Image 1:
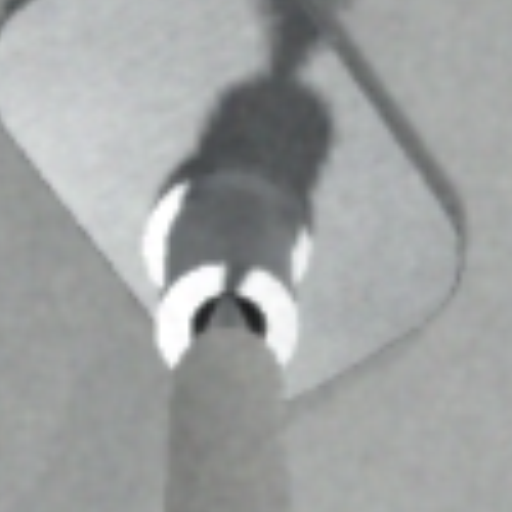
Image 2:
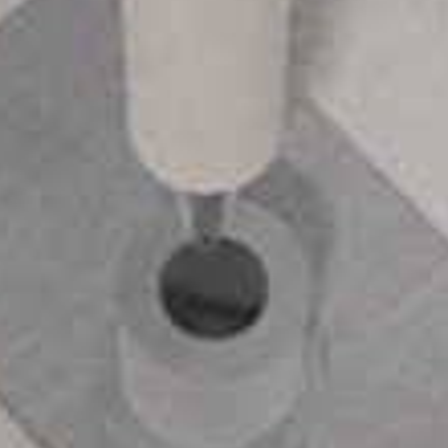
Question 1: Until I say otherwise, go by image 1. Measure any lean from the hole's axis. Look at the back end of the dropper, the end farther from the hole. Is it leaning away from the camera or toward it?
Toward it
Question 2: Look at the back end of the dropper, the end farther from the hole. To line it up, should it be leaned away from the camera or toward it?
Away
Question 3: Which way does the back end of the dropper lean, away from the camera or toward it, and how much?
Toward the camera, 5 degrees.
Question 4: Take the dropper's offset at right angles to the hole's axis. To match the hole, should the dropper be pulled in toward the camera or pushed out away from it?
Pushed out
